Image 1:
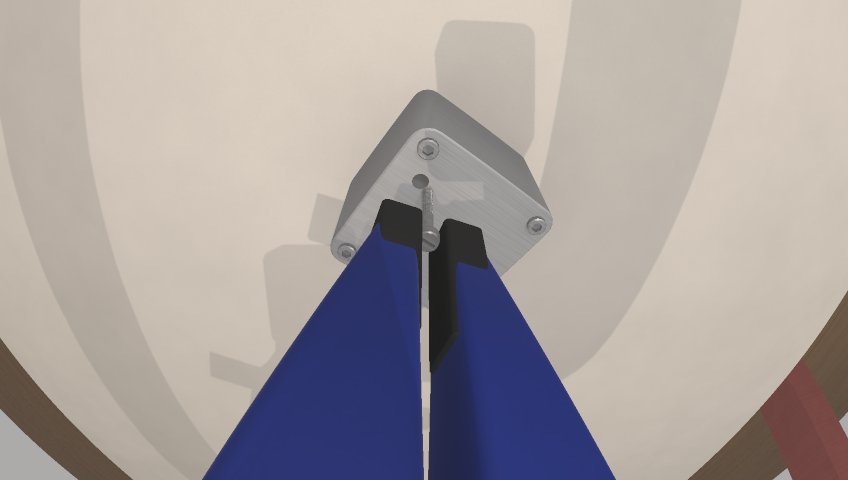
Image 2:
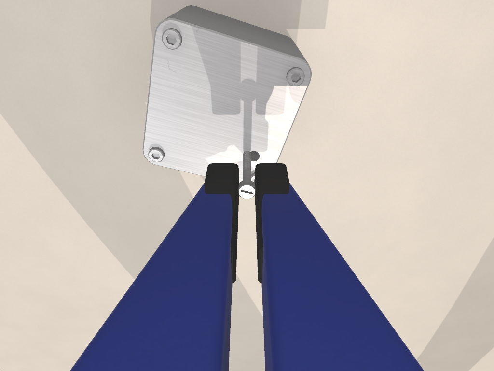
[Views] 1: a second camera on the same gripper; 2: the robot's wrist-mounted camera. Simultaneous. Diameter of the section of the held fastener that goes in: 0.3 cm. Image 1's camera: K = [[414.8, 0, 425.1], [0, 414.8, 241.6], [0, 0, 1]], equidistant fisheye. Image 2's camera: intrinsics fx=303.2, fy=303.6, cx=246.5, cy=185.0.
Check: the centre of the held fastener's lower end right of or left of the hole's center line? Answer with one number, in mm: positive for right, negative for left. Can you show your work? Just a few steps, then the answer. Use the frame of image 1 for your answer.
Tip at (427, 191), hole at (420, 181)
Gap along the axis ≈ 1.1 mm
Pushed straight in, it lands at (427, 189)
Its miss has a component of 6.8 px right
Scale that way ≈ 3.67 px/mm
Offset = 6.8 / 3.67 = 1.9 mm
=> 1.9

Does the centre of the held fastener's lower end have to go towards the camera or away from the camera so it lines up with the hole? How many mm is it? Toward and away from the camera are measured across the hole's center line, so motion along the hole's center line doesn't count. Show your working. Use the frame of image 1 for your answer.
Image 1: tip at (427, 191), hole at (420, 181)
Image 2: tip at (246, 153), hole at (253, 156)
Let g be the gap along the axis, d the offset away from image 1's camera, and s the offset to the right in image 1
s ≈ 1.8 mm
In image 1 it looks 2.6 mm out along the axis: 0.46 g + 0.89 d - 0.02 s = 2.6
In image 2 it looks -0.9 mm out along the axis: 0.5 g - 0.83 d + 0.26 s = -0.9
Solving: g = 1.2 mm, d = 2.4 mm
=> 2.4 mm towards

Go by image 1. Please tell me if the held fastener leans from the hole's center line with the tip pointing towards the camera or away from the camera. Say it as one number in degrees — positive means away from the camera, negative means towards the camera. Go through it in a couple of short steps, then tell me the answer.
Tip at (427, 191)
20 mm back along its center line: (427, 232)
If it were straight, that would be at (427, 232)
The difference has a component of 0.0 px towards the camera
At about 3.58 px/mm, that's 0.0 / 3.58 = 0.0 mm
Its tail end leans asin(0.0 / 20) = 0° that way
=> 0
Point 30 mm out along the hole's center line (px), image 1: (418, 246)
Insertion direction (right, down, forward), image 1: [0.00, -0.58, 0.81]
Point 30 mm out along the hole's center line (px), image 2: (255, 206)
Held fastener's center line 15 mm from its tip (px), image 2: (246, 176)
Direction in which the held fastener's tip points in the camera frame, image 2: [0.00, -0.58, 0.82]
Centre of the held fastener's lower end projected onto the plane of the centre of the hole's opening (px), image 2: (246, 152)
